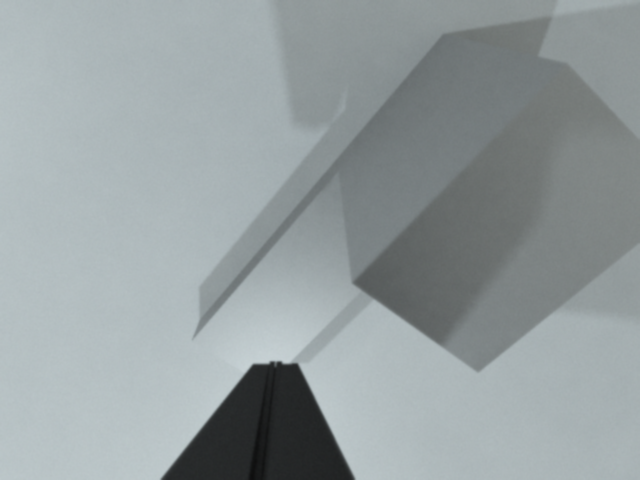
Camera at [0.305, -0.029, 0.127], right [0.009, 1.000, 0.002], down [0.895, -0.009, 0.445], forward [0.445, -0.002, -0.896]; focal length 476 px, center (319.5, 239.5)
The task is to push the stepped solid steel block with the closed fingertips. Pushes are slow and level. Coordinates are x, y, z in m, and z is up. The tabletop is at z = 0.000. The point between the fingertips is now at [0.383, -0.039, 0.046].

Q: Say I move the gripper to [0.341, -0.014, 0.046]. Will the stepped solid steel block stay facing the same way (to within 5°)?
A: No

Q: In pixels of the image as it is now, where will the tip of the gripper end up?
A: [399, 217]

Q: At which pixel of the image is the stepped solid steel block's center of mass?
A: [411, 203]

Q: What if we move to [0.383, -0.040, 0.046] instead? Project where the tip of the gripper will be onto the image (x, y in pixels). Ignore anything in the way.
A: [274, 391]
